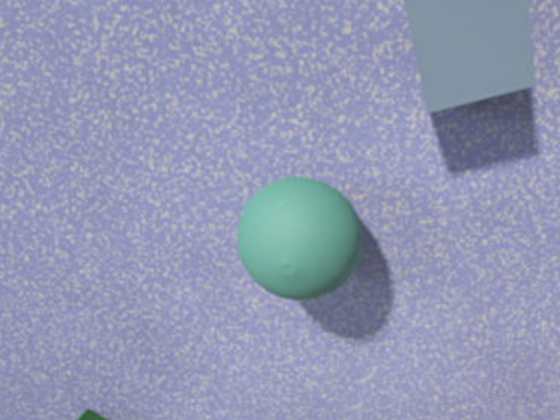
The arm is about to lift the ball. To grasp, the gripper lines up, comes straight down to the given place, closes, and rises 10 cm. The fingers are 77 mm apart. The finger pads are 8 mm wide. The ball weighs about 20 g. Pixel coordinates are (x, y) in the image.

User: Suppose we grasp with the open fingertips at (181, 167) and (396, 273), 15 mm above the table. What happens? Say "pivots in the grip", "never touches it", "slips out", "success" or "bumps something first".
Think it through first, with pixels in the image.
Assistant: Way in: clear.
The fingers overlap it by 25 mm from their tips.
Width at the pads: 39 mm
Once gripped, the pads press on it head-on.
Weight: about 20 g
Center of mass: (301, 239), 2 mm horizontally from the middle of where it's gripped
The pads can hold that.
Answer: success
